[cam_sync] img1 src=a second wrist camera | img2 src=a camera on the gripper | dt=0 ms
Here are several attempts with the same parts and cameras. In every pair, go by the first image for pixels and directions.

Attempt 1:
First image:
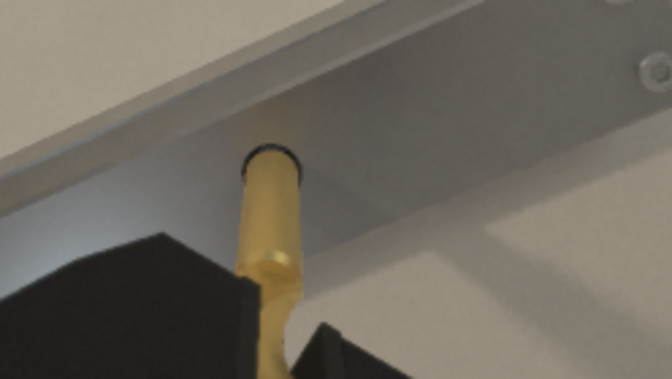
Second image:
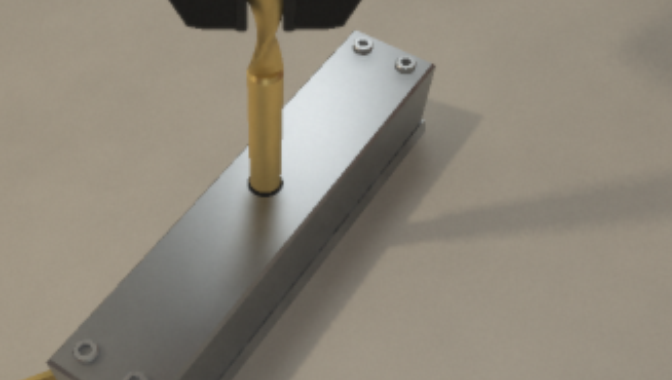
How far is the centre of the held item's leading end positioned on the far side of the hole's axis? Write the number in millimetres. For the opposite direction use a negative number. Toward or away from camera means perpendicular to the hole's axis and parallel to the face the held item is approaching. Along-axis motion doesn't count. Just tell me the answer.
0
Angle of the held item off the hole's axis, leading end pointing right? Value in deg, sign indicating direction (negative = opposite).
0

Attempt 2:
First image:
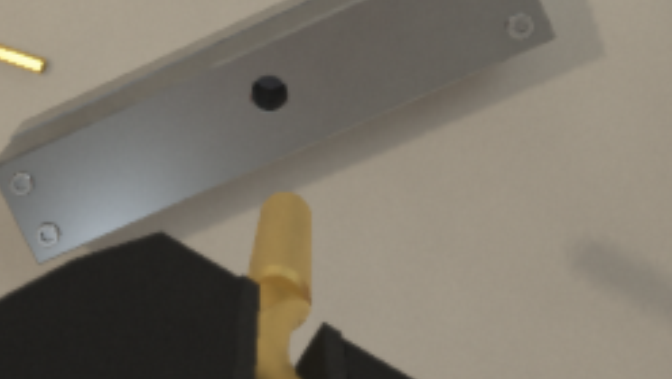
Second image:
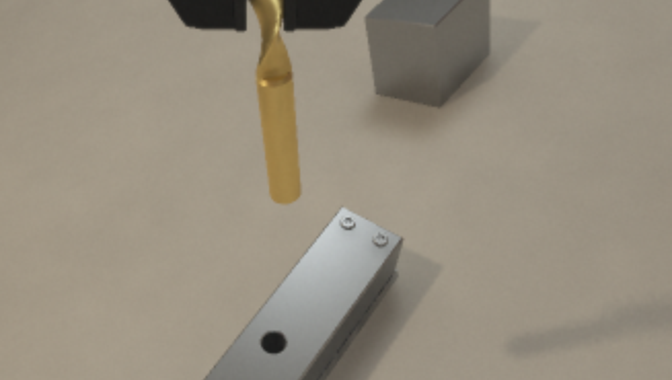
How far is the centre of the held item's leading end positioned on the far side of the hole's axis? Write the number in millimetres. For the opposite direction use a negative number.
-1
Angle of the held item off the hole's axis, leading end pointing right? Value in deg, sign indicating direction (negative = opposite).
2

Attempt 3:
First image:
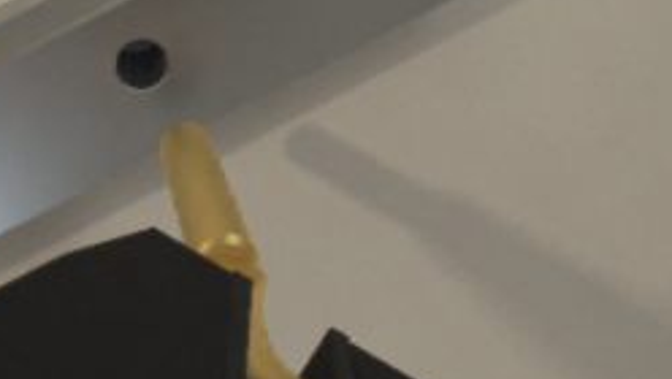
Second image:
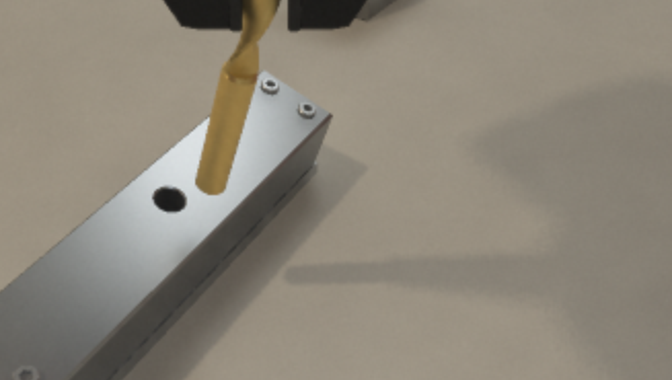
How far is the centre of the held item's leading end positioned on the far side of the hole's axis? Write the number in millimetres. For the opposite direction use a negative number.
8
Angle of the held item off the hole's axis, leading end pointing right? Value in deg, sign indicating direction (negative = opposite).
-2

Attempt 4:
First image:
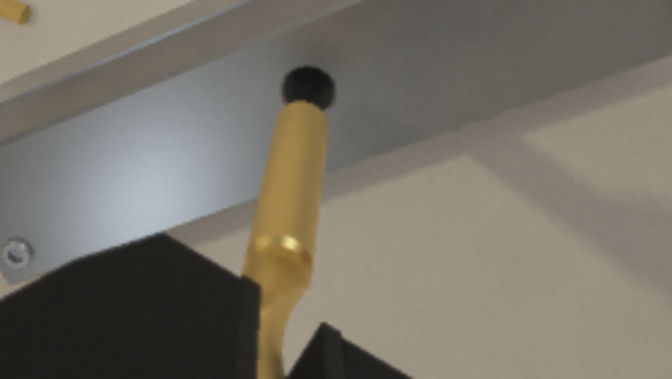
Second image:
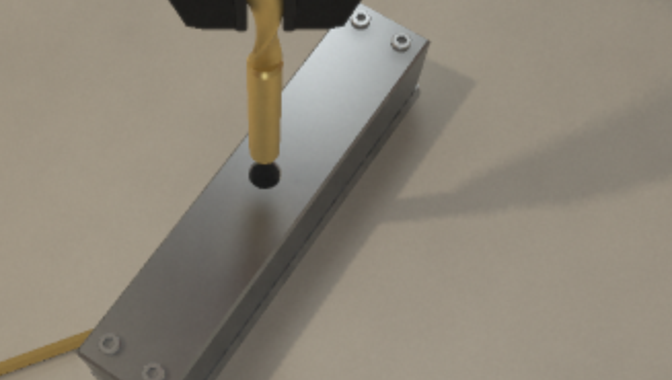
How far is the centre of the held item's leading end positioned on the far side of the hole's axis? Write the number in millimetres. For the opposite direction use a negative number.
0
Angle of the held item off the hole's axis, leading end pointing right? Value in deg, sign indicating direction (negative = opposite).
0
